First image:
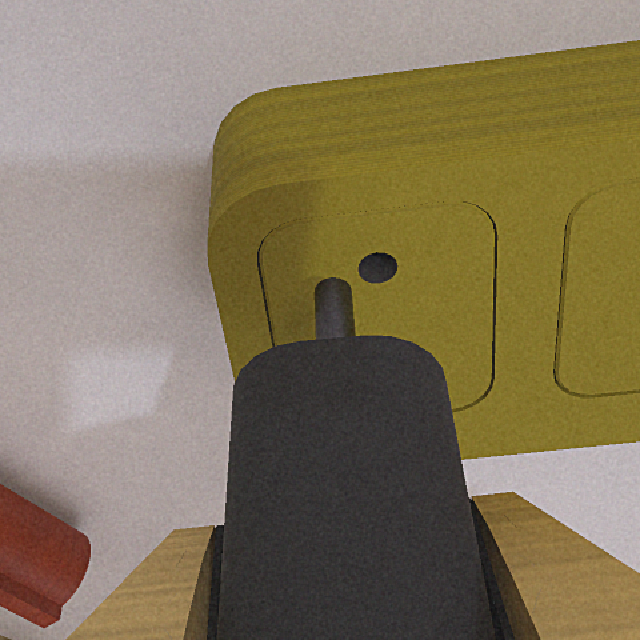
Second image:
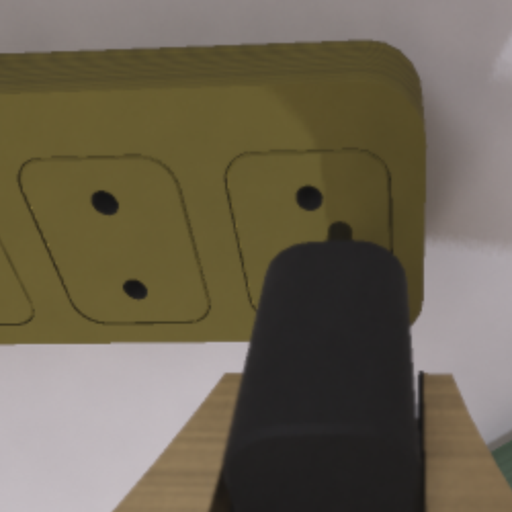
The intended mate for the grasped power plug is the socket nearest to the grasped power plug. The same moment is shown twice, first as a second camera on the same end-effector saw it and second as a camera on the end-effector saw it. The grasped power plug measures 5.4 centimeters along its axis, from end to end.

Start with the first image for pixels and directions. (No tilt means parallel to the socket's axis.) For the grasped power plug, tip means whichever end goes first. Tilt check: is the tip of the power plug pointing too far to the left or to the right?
right
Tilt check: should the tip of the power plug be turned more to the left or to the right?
left
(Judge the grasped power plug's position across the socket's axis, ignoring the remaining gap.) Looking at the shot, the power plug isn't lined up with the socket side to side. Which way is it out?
Left
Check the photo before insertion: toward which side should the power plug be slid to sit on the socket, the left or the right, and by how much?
The right, 5.7 mm
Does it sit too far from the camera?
No.
